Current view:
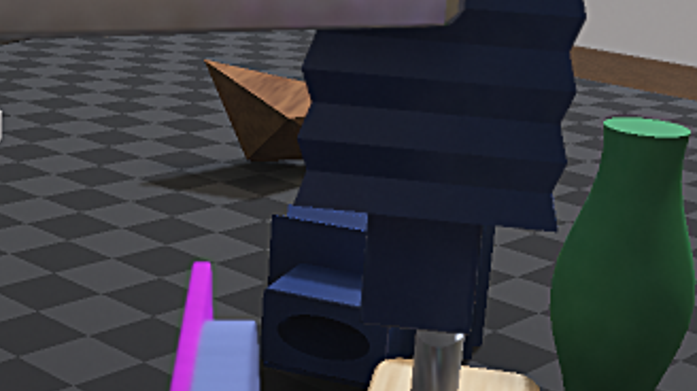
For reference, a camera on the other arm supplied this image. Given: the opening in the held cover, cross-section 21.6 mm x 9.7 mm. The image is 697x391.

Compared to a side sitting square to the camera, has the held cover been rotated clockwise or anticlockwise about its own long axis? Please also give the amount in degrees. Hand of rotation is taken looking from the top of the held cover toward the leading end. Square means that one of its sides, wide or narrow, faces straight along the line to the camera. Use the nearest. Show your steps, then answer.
Across its leading end, its midline runs from (367, 292) to (472, 304)
Square to the camera, that would run from (367, 293) to (472, 303)
So it's rolled about 1° clockwise
Final answer: Clockwise, 1°
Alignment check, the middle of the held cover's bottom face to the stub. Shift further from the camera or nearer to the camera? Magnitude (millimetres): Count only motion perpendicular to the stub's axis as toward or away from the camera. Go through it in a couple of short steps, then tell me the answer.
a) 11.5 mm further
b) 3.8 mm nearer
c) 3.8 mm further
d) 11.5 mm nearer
Leading end at (419, 298), stub at (441, 325)
Gap along the axis ≈ 5.8 mm
Pushed straight on, it lands at (416, 331)
Its miss has a component of 8.3 px nearer to the camera
Scale that way ≈ 2.16 px/mm
Offset = 8.3 / 2.16 = 3.8 mm
Final answer: c
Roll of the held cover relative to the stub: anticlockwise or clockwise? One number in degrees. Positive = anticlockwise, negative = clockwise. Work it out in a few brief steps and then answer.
Across its leading end, its midline runs from (367, 292) to (472, 304)
Matched to the stub, that would run from (367, 291) to (472, 304)
So it's rolled about 2° anticlockwise
Final answer: +2
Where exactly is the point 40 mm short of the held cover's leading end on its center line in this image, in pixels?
(443, 56)
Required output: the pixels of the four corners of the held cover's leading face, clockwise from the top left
(375, 265), (474, 275), (470, 336), (358, 323)
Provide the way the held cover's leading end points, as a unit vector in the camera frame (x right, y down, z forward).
[-0.06, 0.94, 0.32]
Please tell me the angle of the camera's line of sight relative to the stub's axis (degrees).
69°
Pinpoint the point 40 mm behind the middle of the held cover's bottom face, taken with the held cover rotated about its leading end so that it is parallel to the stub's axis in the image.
(443, 56)
